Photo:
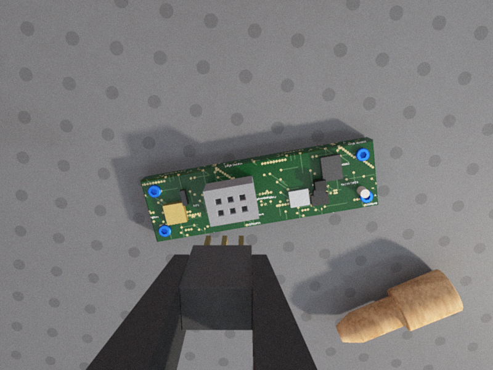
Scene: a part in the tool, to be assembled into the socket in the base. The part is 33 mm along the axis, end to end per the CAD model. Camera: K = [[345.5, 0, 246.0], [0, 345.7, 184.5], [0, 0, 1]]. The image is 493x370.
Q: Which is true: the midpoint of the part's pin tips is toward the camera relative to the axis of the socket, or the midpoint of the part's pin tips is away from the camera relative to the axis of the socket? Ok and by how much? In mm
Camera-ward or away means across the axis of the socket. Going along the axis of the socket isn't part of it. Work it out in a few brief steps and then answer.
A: Tip at (225, 245), socket at (231, 205)
Gap along the axis ≈ 36.6 mm
Pushed straight in, it lands at (230, 206)
Its miss has a component of 1.6 px away from the camera
Scale that way ≈ 2.27 px/mm
Offset = 1.6 / 2.27 = 0.7 mm
Final answer: away, 0.7 mm

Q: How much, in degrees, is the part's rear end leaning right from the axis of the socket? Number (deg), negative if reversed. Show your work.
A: Tip at (225, 245)
30 mm back along its center line: (217, 302)
If it were straight, that would be at (217, 302)
The difference has a component of 0.0 px left
At about 4.33 px/mm, that's 0.0 / 4.33 = 0.0 mm
Its rear end leans asin(0.0 / 30) = 0° that way
Final answer: 0

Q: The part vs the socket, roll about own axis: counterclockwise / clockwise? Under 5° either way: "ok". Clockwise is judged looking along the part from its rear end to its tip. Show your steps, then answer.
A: Across its tip, its midline runs from (206, 245) to (243, 245)
Matched to the socket, that would run from (206, 248) to (243, 242)
So it's rolled about 10° clockwise
Final answer: clockwise

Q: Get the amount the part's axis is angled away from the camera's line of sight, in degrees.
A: 26°

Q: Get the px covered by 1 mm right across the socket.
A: 2.4

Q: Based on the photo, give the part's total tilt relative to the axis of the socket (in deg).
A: 0°
